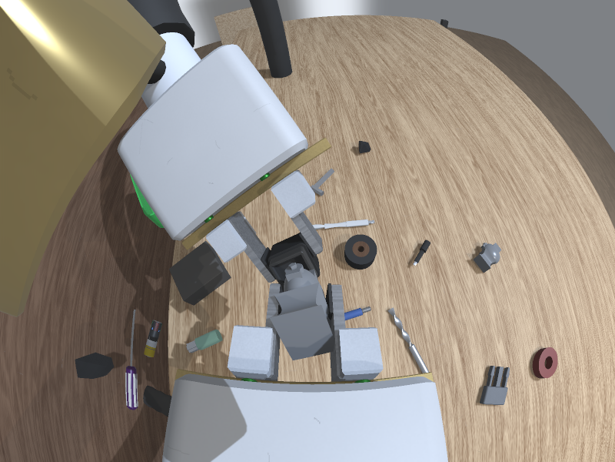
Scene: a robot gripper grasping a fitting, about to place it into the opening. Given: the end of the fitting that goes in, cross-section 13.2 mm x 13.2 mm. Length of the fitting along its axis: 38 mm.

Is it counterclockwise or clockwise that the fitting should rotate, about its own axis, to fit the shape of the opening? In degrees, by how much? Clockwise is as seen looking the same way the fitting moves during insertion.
8° counterclockwise
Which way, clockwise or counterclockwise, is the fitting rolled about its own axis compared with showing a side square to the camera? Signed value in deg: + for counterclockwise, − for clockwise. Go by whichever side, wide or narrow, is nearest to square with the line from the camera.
18
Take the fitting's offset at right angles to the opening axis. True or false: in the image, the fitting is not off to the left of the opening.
True
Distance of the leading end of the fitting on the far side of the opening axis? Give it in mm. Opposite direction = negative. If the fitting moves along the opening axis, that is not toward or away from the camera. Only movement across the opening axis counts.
2.8
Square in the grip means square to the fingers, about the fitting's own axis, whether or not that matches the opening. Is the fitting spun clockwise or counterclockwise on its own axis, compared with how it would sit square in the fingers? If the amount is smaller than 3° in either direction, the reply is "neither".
Counterclockwise
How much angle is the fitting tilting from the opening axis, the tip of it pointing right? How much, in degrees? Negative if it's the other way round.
0
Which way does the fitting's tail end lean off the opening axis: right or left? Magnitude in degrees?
0°
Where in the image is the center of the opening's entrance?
(293,274)
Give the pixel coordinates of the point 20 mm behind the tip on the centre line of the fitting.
(305,306)
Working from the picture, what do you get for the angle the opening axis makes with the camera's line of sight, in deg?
29
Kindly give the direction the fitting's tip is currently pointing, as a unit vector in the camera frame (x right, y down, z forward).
[-0.03, -0.35, 0.94]
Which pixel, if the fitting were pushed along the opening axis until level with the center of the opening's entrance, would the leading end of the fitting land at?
(305,279)
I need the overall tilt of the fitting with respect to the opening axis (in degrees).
0
